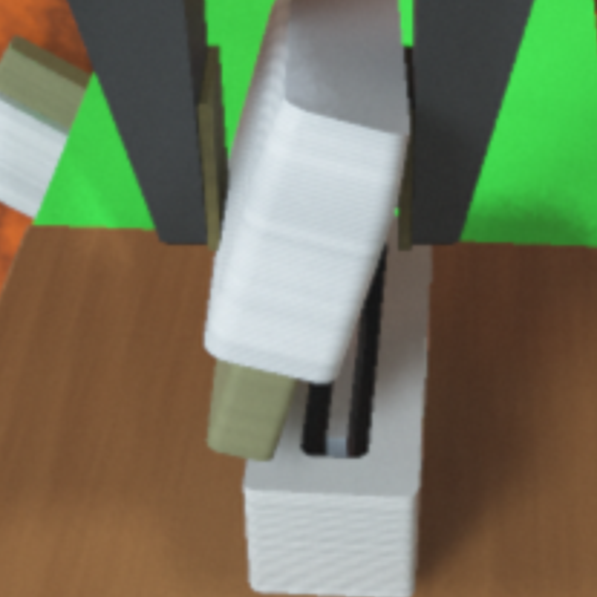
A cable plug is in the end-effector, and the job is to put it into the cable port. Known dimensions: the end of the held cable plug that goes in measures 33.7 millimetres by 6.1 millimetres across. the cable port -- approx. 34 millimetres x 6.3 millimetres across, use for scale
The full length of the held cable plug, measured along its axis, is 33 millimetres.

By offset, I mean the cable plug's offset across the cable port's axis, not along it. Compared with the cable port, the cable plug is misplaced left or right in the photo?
Left

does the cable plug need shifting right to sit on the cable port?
yes

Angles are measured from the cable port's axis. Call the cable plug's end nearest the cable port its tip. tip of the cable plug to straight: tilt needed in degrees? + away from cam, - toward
+5°

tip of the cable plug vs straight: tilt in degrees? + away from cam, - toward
-5°

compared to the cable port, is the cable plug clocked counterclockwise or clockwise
counterclockwise

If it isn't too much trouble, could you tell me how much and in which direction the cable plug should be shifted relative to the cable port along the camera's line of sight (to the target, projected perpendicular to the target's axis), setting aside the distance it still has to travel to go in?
4.1 mm away from the camera

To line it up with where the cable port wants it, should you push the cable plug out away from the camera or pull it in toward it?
Push out

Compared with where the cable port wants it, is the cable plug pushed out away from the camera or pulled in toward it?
Pulled in

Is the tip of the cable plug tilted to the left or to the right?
The tip is tilted to the left.

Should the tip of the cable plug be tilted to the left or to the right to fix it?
The tip should be tilted to the right.

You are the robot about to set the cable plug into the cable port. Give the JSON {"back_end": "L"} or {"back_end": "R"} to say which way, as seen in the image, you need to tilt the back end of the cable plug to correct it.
{"back_end": "L"}
